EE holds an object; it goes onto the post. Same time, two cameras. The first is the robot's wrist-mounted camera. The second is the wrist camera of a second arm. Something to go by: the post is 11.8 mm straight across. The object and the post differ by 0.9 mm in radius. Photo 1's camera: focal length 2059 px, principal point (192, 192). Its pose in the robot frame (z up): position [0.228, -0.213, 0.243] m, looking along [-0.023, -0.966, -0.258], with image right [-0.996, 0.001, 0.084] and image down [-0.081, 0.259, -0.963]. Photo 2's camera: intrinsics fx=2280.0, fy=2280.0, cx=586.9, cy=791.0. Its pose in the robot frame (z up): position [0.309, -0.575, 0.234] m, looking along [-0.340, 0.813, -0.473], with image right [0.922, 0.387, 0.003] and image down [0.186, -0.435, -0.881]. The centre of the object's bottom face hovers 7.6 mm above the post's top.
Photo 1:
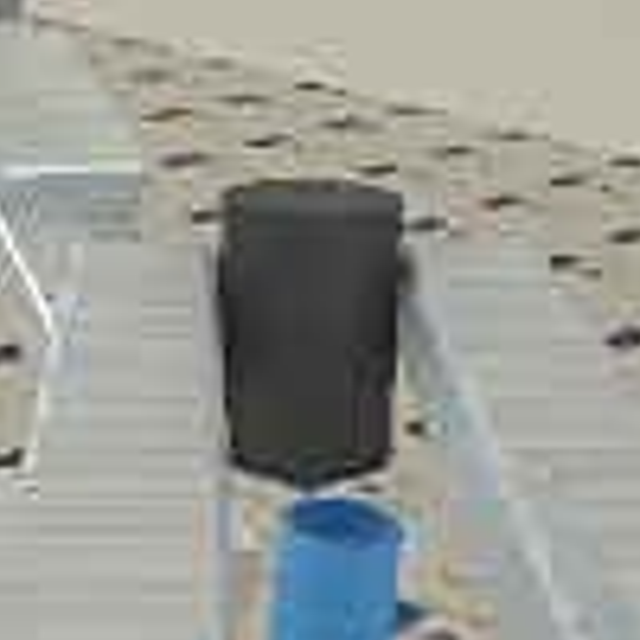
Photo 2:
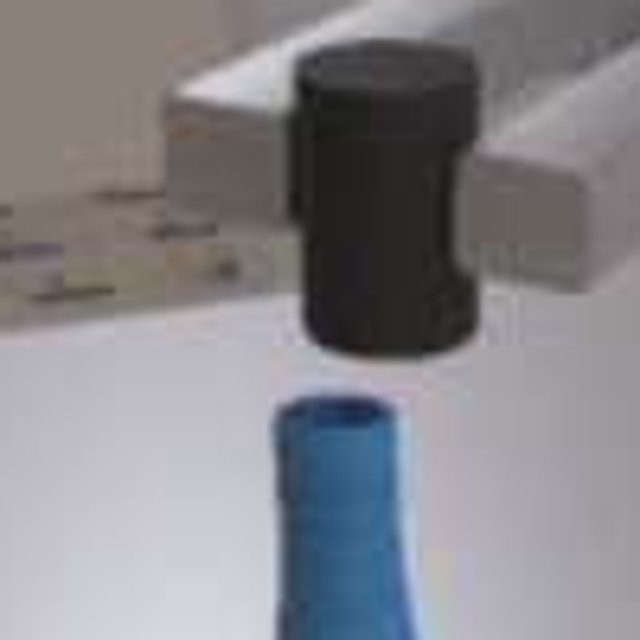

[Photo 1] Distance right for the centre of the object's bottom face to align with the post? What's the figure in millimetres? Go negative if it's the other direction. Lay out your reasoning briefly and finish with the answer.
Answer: Leading end at (302, 455), post at (341, 520)
Gap along the axis ≈ 7.6 mm
Pushed straight on, it lands at (294, 531)
Its miss has a component of 45.1 px left
Scale that way ≈ 10.67 px/mm
Offset = 45.1 / 10.67 = 4.2 mm
So: 4.2

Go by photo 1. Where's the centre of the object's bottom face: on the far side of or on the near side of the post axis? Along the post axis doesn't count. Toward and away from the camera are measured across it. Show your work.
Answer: Photo 1: leading end at (302, 455), post at (341, 520)
Photo 2: leading end at (390, 329), post at (333, 412)
Let g be the gap along the axis, d the offset away from photo 1's camera, and s the offset to the right in photo 1
s ≈ -4.2 mm
In photo 1 it looks 5.4 mm out along the axis: 0.92 g + 0.4 d = 5.4
In photo 2 it looks 7.5 mm out along the axis: 0.95 g - 0.26 d + 0.19 s = 7.5
Solving: g = 7.6 mm, d = -4.0 mm
So: near side

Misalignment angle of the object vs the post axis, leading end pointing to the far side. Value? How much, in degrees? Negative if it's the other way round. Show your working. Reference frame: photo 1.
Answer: If it were straight, the object would be seen about 68° from end-on
It's seen about 72° from end-on
Its top leans 72 - 68 = 4° to the far side, so its leading end points to the near side
So: -4

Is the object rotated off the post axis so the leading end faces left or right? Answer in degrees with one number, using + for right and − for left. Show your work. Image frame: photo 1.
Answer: Leading end at (302, 455)
20 mm back along its center line: (310, 243)
If it were straight, that would be at (324, 248)
The difference has a component of 15.0 px left
At about 11.13 px/mm, that's 15.0 / 11.13 = 1.3 mm
Its top leans asin(1.3 / 20) = 4° that way, so its leading end points right
So: 4

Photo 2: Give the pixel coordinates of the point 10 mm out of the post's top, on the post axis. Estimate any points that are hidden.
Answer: (328, 308)

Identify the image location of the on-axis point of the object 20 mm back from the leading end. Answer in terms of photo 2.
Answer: (387, 115)

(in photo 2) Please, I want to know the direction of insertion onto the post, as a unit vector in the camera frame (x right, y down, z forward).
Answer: [0.00, 0.88, 0.47]

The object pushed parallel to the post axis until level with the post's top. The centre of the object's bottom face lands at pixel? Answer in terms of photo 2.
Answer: (393, 407)

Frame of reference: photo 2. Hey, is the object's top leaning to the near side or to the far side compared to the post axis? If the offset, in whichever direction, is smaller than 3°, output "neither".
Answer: near side
